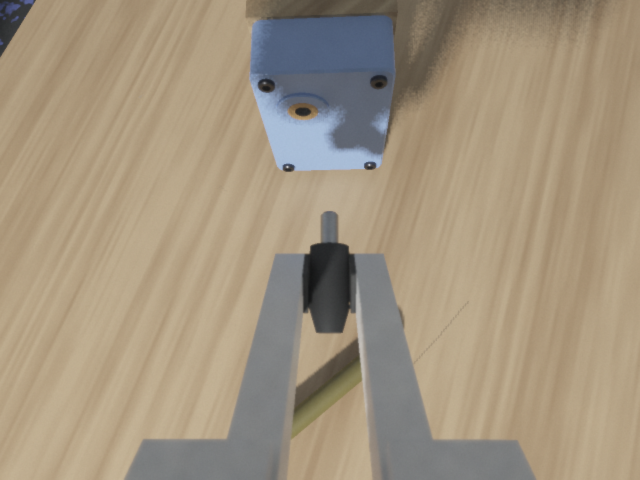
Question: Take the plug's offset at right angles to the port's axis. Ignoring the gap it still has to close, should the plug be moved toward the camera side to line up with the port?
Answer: No

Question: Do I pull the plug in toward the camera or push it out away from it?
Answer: Push it out away from the camera, 14.0 mm.

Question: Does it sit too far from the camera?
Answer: No.

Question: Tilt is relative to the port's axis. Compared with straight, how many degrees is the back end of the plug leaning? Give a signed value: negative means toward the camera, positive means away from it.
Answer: +2°

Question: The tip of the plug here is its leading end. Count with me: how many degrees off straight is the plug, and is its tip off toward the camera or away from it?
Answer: 2 degrees, toward the camera.

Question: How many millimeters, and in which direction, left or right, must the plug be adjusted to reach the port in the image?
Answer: 8.9 mm, left
